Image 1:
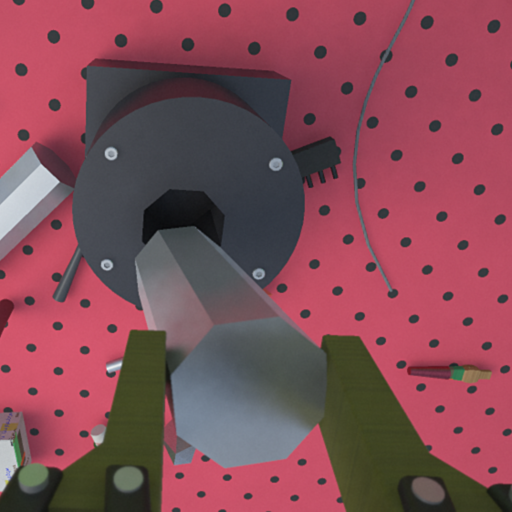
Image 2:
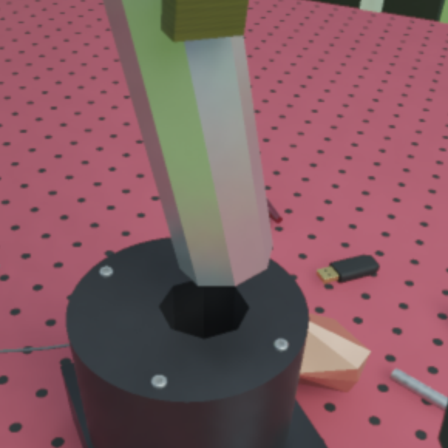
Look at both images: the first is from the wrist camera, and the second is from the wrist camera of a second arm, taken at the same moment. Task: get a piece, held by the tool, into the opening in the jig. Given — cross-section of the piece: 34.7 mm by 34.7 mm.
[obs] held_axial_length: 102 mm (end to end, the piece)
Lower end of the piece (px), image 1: [179, 270]
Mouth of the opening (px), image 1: [182, 228]
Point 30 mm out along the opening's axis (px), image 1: [186, 257]
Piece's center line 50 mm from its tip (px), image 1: [204, 313]
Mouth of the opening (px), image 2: [204, 306]
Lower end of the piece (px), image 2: [226, 256]
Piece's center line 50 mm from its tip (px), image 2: [200, 135]
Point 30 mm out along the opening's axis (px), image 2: [205, 248]
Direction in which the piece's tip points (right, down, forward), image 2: [0.16, 0.68, 0.71]
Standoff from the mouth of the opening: 25 mm
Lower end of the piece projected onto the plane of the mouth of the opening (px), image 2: [224, 304]
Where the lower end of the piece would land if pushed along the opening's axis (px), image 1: [177, 245]
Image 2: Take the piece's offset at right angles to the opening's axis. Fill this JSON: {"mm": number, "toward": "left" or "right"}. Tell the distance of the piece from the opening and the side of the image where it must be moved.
{"mm": 8, "toward": "left"}
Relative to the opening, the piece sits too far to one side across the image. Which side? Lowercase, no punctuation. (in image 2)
right
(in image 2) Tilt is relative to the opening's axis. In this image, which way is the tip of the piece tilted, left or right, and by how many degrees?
Right, 12 degrees
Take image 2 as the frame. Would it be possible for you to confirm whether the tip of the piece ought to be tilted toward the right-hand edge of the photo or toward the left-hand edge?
It ought to be tilted toward the left-hand edge.
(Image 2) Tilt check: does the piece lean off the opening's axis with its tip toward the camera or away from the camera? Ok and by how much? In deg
Toward, 1°
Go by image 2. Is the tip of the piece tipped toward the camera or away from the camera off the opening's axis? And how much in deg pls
Toward, 1°
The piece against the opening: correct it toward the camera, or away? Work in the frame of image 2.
toward the camera
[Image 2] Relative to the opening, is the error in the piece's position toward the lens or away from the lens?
Away from the lens
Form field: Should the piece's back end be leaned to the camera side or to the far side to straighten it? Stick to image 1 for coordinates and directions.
The back end should be leaned 9° to the far side.
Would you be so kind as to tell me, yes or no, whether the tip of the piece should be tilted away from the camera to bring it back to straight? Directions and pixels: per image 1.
No
